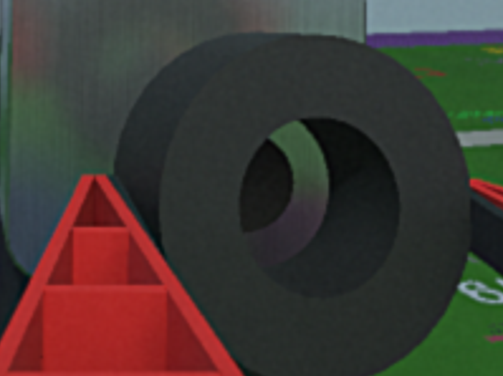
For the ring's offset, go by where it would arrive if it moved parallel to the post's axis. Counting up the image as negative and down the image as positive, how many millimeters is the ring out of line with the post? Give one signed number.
-1.6 mm
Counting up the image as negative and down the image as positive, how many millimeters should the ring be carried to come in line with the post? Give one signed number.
+1.6 mm
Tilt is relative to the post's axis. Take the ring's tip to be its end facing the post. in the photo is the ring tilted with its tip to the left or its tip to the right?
left
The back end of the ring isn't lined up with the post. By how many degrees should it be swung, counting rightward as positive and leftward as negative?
-10°
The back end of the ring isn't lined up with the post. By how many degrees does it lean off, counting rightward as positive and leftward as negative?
+10°
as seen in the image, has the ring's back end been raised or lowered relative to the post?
it's been raised.
